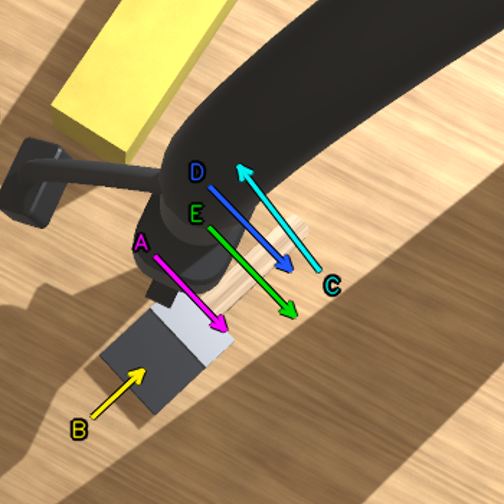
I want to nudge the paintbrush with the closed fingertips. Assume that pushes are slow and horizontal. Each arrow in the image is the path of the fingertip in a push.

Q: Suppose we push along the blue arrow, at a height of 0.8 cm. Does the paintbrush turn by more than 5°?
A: Yes
